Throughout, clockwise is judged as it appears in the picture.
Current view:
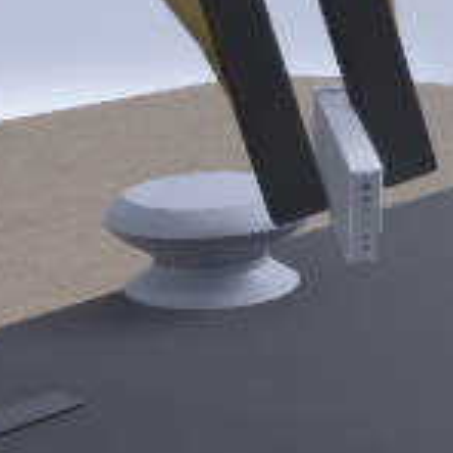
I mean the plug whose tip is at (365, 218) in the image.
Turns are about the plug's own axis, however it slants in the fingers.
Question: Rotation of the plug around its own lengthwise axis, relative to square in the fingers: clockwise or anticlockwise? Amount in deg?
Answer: 15° clockwise
